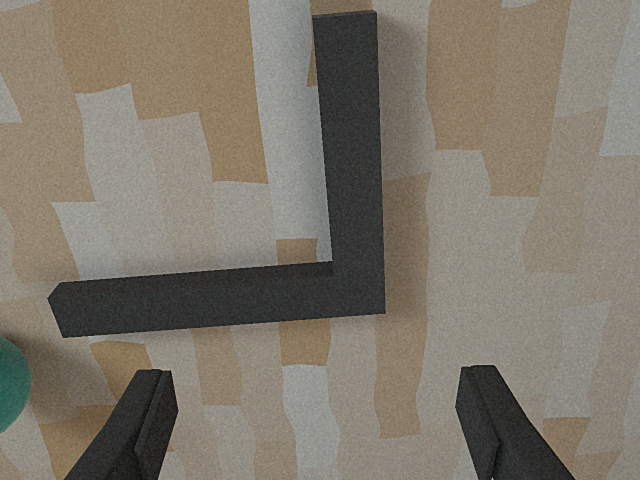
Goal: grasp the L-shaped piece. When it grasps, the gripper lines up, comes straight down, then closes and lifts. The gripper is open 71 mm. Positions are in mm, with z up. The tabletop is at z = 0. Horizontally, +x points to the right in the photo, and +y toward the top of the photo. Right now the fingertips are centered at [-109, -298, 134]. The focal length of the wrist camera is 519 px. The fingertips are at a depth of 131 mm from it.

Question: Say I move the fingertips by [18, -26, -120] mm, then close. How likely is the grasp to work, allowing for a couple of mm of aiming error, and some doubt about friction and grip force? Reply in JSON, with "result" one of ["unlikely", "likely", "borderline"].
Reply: {"result": "borderline"}
